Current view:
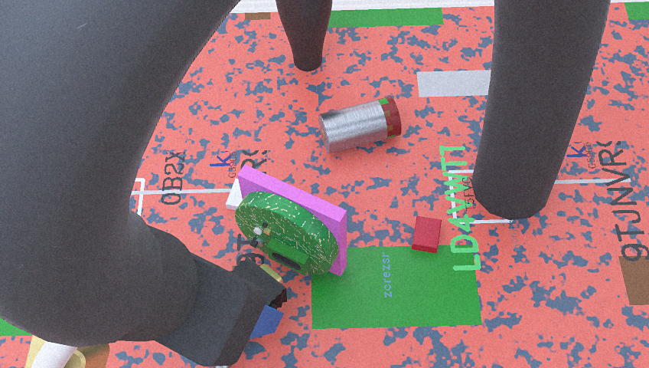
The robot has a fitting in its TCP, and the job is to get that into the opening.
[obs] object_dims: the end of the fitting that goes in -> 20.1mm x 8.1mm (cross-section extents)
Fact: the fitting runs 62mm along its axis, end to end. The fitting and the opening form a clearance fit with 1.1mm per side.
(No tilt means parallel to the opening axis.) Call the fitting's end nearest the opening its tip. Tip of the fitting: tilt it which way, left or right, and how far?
13° to the left
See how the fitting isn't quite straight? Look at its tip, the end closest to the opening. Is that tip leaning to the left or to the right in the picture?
Right
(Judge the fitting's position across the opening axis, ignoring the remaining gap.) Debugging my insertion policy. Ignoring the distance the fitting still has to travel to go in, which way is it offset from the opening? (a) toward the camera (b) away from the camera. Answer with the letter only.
a
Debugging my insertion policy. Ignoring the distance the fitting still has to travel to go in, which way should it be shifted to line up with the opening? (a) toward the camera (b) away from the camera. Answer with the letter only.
b
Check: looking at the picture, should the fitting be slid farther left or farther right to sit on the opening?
Farther right
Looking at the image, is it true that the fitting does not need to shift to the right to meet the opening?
No
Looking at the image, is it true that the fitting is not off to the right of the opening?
Yes
